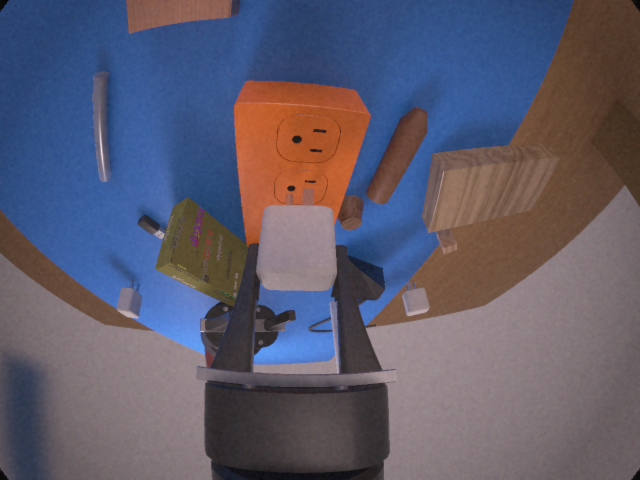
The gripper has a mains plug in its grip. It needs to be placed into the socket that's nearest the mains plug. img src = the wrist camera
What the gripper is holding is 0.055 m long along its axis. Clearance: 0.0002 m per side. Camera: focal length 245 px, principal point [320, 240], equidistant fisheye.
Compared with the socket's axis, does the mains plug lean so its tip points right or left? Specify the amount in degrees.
4° right

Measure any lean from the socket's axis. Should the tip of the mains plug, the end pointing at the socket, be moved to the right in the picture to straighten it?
No

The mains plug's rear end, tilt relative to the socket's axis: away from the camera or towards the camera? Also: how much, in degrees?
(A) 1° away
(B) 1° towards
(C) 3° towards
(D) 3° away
D

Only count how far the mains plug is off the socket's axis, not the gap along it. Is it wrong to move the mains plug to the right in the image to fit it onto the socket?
No

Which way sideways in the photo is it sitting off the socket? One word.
left

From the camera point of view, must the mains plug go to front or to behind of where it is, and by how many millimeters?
To behind, 1.3 mm

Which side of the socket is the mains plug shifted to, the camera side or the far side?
The camera side, 1.3 mm.

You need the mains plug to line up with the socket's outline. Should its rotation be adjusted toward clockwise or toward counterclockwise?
It should be adjusted toward clockwise.

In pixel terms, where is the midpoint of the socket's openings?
[300, 188]

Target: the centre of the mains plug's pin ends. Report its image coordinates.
[299, 195]

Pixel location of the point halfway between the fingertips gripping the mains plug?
[297, 247]

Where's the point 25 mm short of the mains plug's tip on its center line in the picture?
[298, 230]

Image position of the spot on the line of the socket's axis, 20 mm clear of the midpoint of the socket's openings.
[302, 213]

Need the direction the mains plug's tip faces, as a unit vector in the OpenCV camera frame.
[-0.02, -0.86, 0.51]

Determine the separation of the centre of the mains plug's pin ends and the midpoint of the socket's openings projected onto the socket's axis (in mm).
7.4

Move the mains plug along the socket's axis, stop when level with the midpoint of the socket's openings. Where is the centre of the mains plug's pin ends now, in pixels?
[298, 187]
